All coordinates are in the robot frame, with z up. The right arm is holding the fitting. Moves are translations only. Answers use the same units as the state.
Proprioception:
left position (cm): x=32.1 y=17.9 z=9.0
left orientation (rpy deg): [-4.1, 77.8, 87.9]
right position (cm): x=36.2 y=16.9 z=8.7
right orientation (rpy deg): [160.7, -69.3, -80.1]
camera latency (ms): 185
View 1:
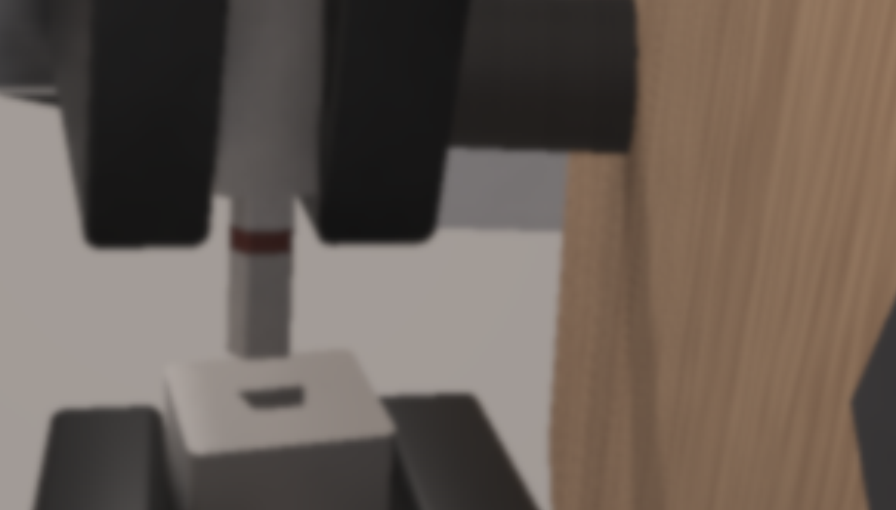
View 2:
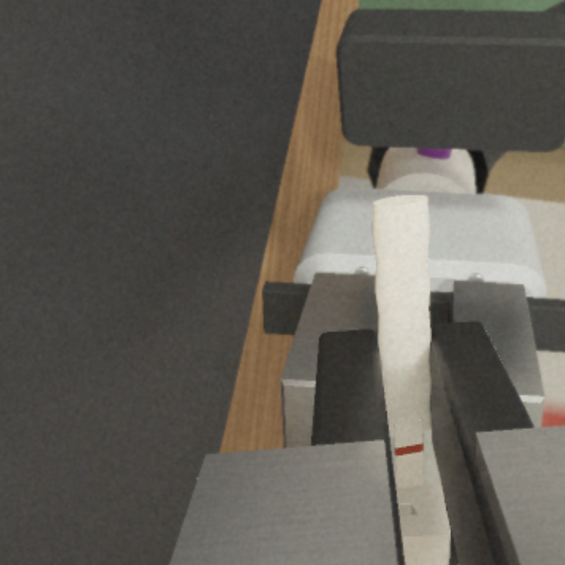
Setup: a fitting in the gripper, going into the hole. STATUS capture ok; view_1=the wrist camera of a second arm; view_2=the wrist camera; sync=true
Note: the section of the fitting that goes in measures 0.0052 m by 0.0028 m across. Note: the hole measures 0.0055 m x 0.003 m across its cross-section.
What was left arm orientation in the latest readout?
[-4.1, 77.8, 87.9]
